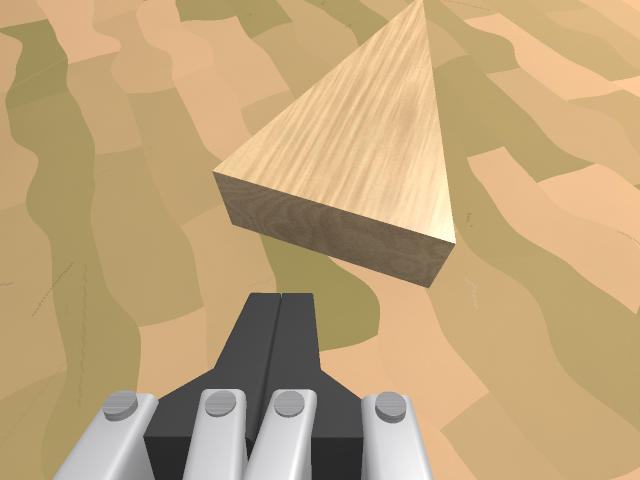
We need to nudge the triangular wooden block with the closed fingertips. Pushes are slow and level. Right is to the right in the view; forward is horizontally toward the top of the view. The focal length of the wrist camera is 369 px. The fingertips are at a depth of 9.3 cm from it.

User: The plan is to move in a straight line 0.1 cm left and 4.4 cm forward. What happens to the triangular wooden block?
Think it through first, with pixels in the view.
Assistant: The push goes from (282, 325) to (287, 189).
In the view, it goes mostly up.
The center of mass is at (364, 144).
The push's line passes left of the center of mass.
Pushing up, left of the center of mass, turns it clockwise.
Answer: It slides, and turns clockwise by about 10° (seen from above).
